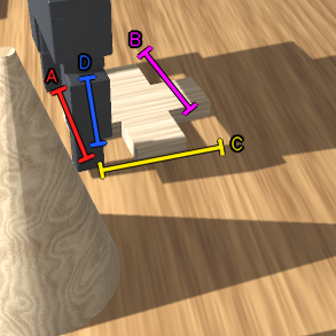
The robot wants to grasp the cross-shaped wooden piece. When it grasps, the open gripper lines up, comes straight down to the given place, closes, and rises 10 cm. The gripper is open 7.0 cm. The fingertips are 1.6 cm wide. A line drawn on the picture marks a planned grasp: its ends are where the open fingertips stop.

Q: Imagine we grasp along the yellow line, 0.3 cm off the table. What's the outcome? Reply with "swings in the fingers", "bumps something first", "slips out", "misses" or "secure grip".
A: secure grip
